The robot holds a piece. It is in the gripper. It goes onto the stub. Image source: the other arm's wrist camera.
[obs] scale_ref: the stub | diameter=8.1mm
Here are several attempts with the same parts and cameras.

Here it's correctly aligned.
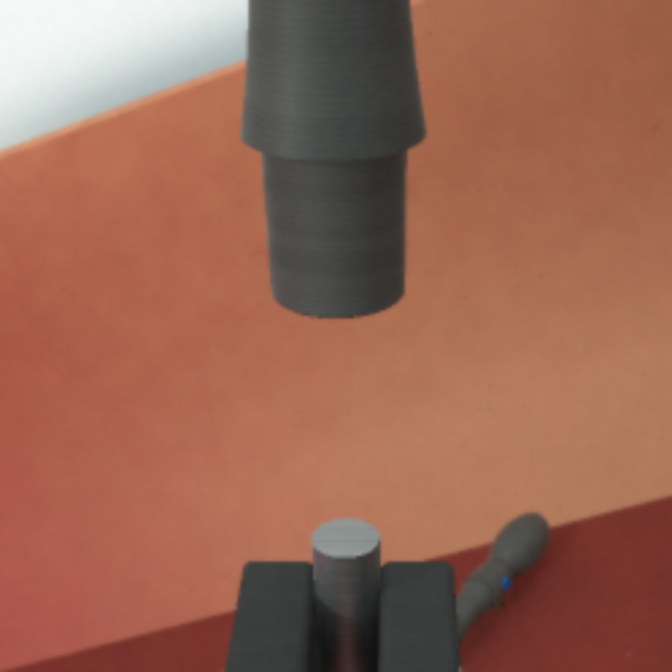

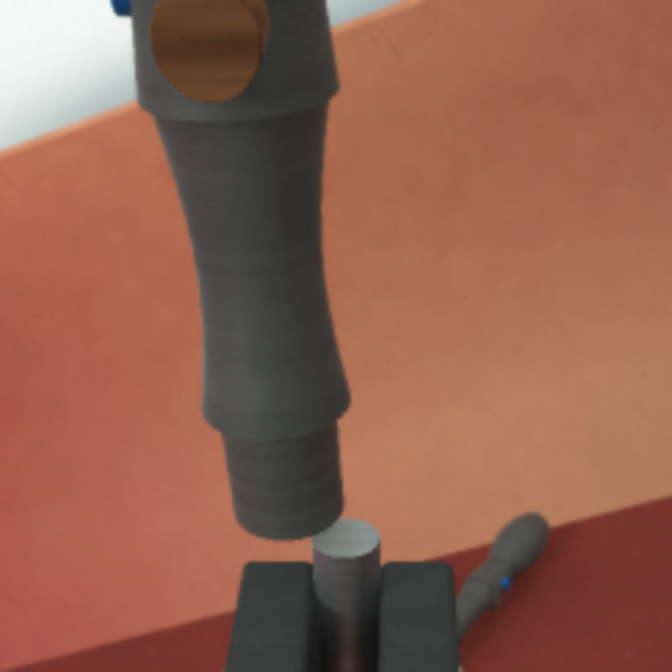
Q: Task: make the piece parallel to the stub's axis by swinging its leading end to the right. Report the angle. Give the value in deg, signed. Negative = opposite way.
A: -2

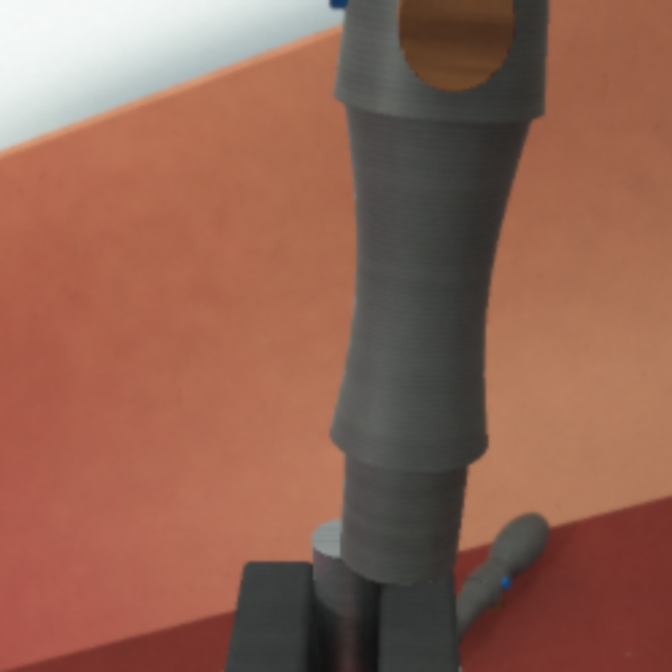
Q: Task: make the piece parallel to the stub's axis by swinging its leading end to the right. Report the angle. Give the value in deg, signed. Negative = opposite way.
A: 4

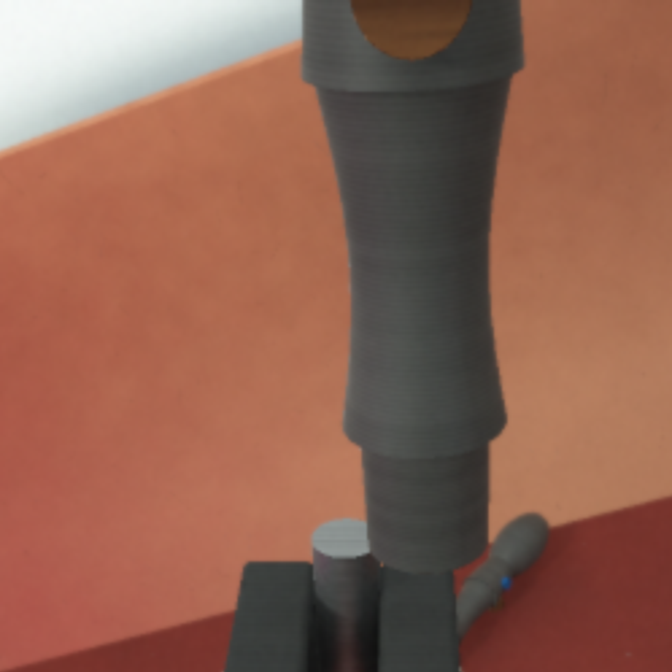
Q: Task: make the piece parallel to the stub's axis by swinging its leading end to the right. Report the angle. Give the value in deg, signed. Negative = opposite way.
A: -3

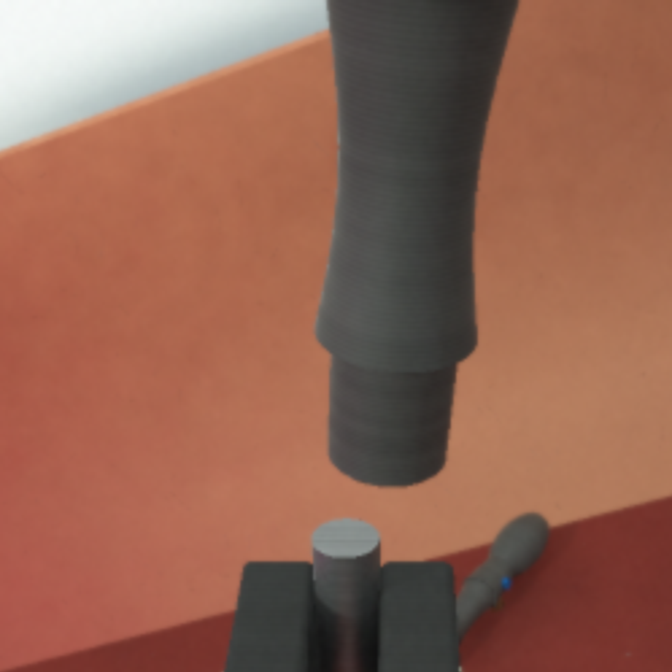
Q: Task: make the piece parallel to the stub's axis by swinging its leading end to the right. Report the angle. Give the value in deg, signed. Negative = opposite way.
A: 4

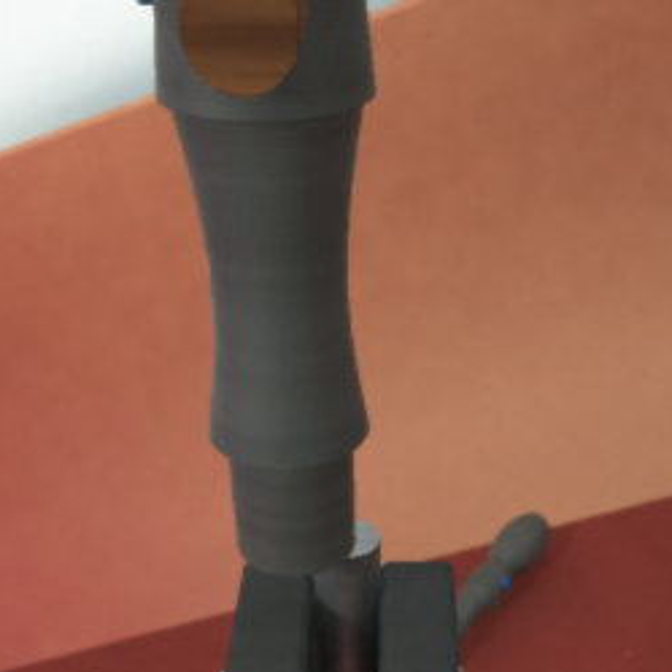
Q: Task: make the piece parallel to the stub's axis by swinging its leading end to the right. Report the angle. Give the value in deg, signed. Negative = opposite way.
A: 0

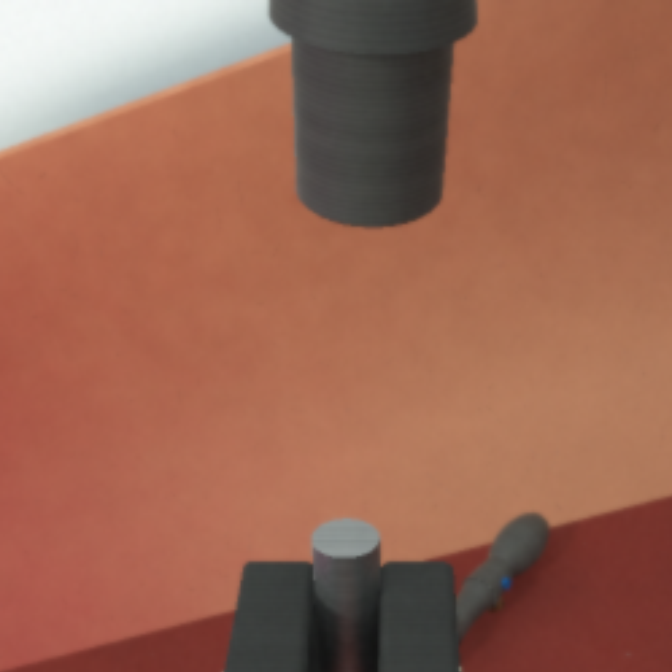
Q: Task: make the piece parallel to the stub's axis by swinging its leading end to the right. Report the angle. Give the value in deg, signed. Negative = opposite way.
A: 2
